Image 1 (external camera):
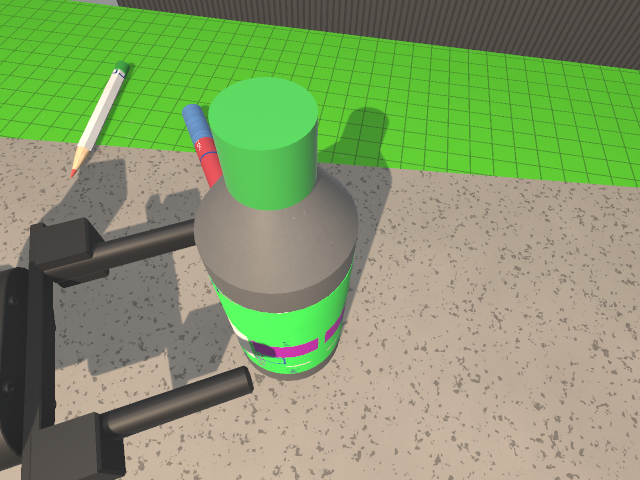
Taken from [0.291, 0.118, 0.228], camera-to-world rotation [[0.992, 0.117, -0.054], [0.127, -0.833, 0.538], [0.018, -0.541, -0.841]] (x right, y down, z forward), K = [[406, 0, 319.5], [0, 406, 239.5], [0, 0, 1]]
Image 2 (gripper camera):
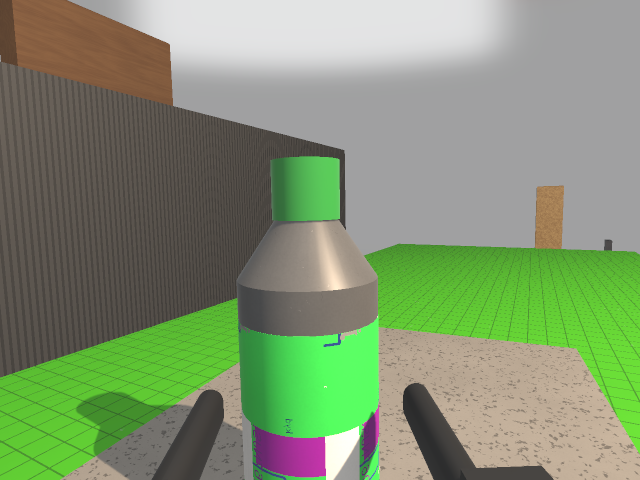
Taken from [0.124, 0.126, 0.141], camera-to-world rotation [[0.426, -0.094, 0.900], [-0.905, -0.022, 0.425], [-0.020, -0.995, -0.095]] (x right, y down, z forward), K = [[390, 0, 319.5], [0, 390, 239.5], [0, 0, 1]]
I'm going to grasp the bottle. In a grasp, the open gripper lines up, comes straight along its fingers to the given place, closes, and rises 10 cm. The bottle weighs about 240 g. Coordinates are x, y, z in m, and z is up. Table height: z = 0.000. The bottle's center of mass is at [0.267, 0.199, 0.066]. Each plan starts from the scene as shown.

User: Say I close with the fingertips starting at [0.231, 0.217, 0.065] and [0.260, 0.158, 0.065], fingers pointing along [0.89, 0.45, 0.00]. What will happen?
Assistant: It slips out as the fingers close.

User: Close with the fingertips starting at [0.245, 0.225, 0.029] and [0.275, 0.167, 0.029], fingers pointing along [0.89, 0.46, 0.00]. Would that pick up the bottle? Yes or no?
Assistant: Yes

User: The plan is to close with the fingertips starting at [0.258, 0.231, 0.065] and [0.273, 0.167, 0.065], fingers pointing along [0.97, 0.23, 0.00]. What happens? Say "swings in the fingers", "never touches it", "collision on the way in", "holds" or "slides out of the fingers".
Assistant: holds

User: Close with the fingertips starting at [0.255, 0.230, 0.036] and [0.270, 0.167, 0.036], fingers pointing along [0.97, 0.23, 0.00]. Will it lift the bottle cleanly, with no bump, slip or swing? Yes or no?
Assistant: Yes

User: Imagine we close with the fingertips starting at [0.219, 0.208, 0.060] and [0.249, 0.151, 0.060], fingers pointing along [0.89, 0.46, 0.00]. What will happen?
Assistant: The fingers miss it, and close on air.

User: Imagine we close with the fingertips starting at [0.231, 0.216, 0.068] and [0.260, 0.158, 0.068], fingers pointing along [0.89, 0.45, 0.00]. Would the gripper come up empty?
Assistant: Yes

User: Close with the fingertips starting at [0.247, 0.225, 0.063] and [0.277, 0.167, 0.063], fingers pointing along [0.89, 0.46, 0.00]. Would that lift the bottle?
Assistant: Yes.
